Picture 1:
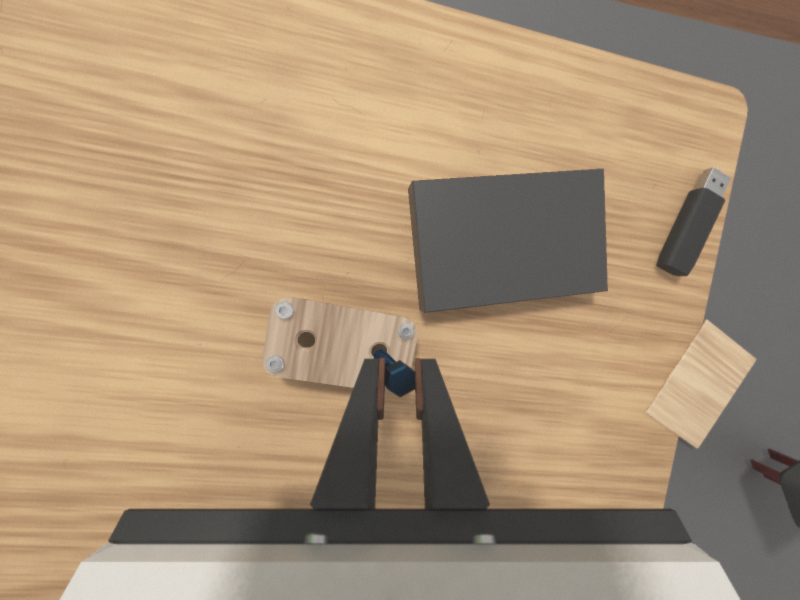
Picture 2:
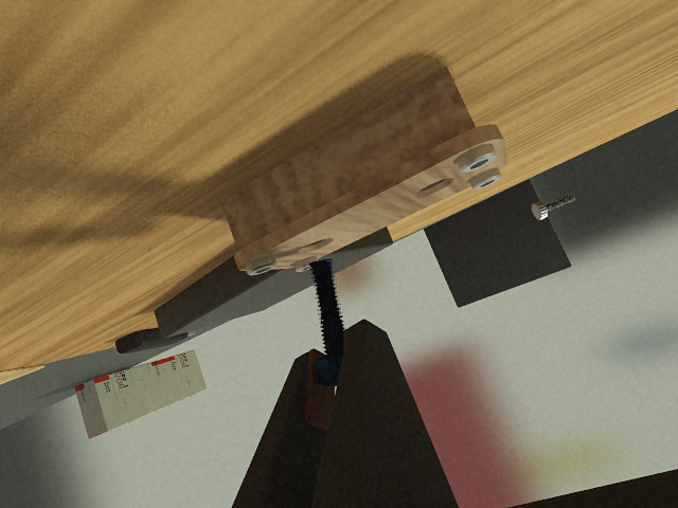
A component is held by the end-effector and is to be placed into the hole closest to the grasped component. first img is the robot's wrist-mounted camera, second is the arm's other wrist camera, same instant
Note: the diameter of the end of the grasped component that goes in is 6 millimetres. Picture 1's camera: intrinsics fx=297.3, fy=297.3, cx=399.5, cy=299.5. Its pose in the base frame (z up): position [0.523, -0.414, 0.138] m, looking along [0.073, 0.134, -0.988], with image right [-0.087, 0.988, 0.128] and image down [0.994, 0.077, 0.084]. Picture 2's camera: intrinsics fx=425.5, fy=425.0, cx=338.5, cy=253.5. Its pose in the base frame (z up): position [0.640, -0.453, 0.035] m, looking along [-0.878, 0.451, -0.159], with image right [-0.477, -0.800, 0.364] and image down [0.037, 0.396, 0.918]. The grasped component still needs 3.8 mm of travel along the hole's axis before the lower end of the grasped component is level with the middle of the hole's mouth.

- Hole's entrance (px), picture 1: (379, 352)
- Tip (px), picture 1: (380, 355)
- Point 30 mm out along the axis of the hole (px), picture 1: (385, 376)
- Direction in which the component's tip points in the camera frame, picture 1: [-0.32, -0.12, 0.94]
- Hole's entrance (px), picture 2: (315, 246)
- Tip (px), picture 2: (320, 261)
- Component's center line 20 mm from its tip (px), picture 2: (335, 346)
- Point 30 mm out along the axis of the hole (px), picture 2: (362, 367)
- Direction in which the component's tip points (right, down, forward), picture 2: [-0.18, -0.98, 0.09]
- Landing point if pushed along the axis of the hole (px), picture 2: (314, 246)
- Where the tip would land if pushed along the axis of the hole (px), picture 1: (379, 353)

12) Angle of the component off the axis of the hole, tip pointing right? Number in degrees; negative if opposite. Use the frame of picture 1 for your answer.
-11

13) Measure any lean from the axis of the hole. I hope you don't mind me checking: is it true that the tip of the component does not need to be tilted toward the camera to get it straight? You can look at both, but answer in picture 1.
Yes

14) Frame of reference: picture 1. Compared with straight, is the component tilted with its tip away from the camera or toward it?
It's tilted with its tip toward the camera.
